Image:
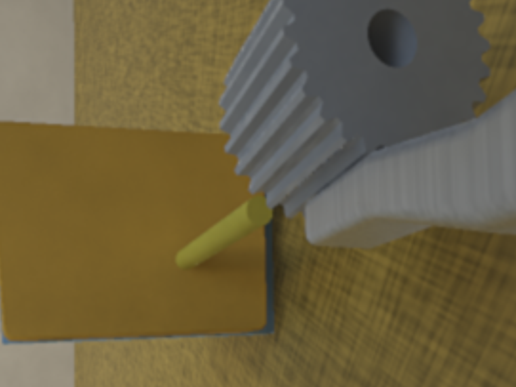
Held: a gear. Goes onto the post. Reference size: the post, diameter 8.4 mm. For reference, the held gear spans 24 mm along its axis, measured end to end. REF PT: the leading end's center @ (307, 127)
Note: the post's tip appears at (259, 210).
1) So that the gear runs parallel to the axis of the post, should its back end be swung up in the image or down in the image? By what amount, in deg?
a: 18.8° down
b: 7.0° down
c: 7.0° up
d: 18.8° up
b
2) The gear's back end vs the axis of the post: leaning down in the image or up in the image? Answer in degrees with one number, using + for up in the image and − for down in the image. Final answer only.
7.0
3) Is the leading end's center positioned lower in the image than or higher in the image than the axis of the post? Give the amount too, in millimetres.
1.4 mm higher
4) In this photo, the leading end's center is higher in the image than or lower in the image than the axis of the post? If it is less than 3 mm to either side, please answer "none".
none
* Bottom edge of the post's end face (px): (259, 225)
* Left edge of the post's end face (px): (246, 209)
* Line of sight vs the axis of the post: 30.8°
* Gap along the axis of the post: 46.2 mm
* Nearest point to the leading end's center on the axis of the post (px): (363, 142)
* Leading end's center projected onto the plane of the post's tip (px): (218, 202)
